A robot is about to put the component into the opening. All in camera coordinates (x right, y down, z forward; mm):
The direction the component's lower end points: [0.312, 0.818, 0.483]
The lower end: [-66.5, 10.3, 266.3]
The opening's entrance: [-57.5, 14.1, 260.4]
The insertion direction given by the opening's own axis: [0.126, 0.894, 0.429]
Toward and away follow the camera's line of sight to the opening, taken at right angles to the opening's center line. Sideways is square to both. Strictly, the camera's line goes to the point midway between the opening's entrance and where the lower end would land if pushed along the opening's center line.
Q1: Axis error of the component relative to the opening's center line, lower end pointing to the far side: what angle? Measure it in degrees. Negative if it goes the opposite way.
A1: 1

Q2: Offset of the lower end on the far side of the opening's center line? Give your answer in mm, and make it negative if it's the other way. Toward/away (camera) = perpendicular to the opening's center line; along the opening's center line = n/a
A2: 9.4

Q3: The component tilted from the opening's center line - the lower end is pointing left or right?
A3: Right

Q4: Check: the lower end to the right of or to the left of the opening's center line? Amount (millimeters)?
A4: Left, 6.2 mm
